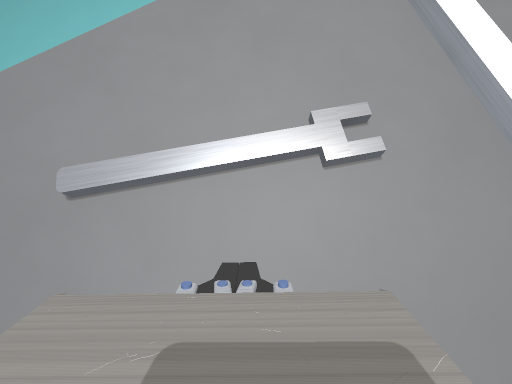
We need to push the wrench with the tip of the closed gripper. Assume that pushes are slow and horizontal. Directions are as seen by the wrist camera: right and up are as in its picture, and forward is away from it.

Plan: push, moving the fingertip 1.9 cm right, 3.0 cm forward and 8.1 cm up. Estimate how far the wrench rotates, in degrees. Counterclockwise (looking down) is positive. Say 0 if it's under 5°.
12
